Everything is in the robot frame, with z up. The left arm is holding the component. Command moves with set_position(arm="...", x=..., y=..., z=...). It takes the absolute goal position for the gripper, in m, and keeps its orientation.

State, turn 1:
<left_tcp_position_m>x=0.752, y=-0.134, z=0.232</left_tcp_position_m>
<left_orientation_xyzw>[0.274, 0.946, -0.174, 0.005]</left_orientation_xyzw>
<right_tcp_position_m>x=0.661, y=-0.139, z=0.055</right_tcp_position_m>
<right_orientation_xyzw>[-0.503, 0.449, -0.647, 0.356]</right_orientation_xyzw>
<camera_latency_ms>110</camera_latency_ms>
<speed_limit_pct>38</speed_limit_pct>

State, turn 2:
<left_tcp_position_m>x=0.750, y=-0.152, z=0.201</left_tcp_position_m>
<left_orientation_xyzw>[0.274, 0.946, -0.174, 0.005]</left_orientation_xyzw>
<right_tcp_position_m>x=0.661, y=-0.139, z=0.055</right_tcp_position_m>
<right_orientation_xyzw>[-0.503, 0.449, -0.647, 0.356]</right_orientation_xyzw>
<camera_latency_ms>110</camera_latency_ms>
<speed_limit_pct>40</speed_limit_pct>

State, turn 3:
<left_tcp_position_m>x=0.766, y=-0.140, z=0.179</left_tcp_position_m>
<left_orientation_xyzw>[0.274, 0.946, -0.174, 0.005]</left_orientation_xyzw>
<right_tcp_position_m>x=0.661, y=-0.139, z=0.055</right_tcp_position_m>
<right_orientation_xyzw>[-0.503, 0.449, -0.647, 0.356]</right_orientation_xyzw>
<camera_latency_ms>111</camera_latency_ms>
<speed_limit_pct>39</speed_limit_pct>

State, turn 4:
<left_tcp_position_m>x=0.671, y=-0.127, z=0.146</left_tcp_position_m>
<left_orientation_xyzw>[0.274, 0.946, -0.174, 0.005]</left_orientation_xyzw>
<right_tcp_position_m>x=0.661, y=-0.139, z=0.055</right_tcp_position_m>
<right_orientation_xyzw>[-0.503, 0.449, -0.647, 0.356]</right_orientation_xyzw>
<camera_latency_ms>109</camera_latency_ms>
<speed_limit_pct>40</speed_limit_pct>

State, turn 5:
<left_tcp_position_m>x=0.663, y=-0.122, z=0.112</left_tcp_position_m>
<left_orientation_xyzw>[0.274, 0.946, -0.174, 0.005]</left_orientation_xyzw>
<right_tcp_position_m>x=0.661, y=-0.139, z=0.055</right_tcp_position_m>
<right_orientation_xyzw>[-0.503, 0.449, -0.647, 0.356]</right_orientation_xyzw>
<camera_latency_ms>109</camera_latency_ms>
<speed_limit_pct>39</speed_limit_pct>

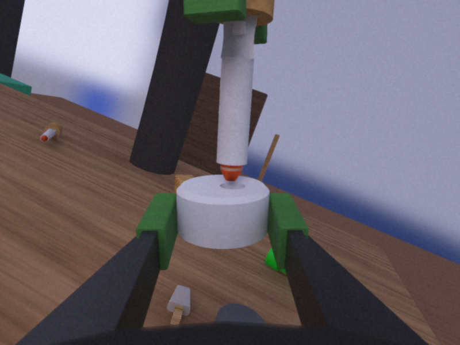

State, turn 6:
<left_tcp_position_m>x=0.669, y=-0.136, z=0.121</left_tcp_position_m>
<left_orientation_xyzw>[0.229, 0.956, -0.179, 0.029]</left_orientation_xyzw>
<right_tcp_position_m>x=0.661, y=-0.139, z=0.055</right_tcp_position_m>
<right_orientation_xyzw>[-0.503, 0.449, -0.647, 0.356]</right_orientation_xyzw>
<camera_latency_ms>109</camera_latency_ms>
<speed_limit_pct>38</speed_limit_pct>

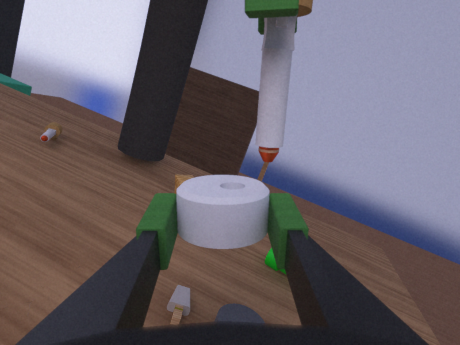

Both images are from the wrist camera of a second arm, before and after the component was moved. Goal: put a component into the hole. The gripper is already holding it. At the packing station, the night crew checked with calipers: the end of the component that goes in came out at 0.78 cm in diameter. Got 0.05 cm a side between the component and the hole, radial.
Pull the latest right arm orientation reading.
[-0.503, 0.449, -0.647, 0.356]
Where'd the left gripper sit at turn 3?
x=0.766, y=-0.140, z=0.179
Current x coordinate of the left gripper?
0.669
